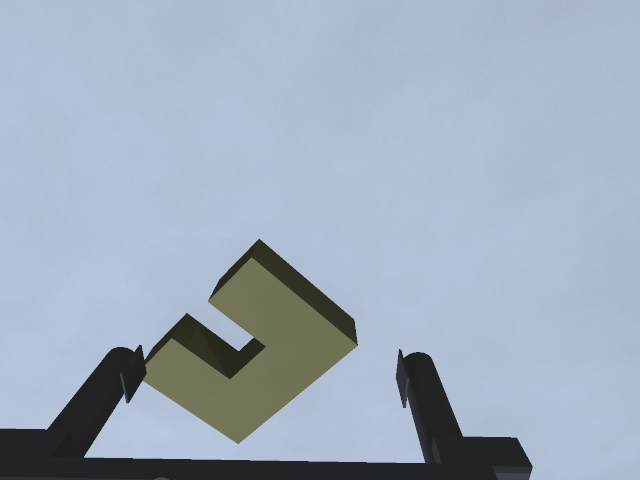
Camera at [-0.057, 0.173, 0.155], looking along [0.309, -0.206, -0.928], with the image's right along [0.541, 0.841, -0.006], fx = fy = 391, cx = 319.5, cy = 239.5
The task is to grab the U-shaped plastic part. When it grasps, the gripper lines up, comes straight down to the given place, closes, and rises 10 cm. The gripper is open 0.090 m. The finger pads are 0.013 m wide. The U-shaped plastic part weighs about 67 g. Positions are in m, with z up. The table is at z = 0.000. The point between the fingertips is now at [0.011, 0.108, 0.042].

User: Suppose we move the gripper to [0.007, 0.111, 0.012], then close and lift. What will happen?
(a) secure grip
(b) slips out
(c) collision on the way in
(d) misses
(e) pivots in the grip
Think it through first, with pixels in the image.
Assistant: Open fingertips: [172, 304] and [385, 307]
Their height above the table: 0.012 m
Way in: clear.
The fingers overlap it by 0.007 m from their tips.
Width at the pads: 0.046 m
Once gripped, the pads press on it head-on.
Weight: about 67 g
Center of mass: [252, 350], 0.028 m horizontally from the middle of where it's gripped
The pads can hold that.
Answer: a

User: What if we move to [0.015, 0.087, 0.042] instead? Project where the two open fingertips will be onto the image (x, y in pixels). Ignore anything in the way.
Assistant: [109, 391] and [352, 395]

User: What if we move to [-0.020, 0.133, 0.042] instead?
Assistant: [136, 257] and [419, 262]

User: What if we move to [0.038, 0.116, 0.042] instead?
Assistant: [210, 399] and [451, 403]
